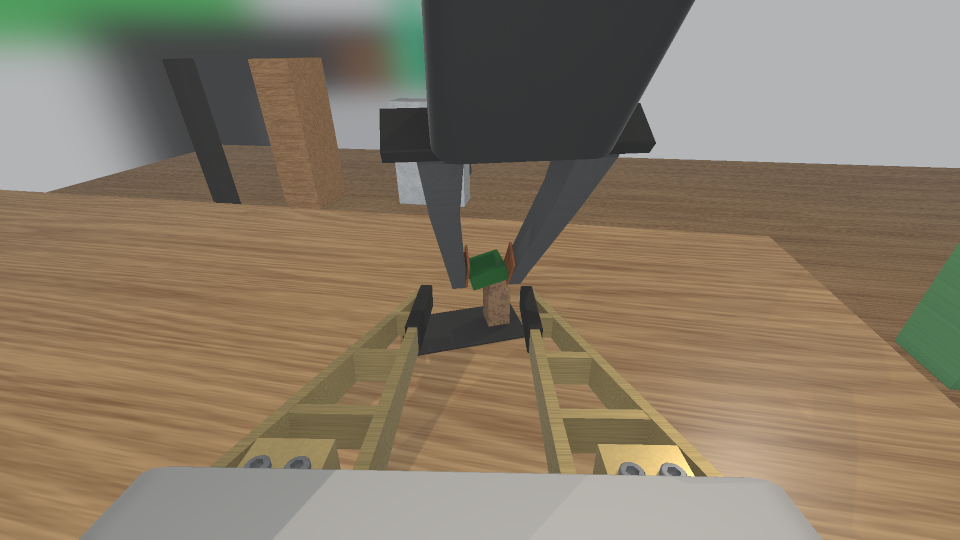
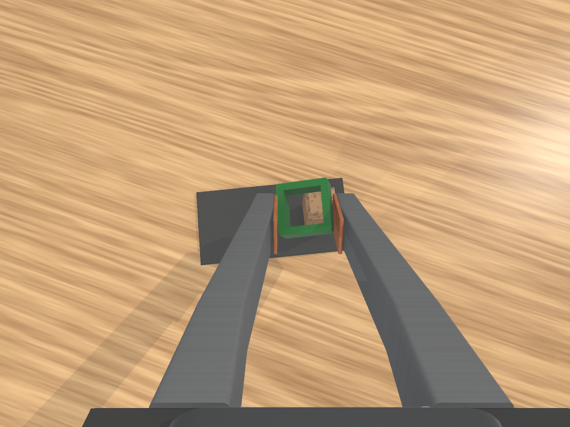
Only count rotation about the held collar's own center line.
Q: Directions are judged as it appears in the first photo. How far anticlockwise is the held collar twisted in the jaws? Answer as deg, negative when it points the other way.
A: 4
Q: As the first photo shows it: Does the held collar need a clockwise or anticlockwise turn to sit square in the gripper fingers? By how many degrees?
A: clockwise, 4°
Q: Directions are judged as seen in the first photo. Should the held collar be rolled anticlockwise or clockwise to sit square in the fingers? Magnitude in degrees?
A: clockwise, 4°
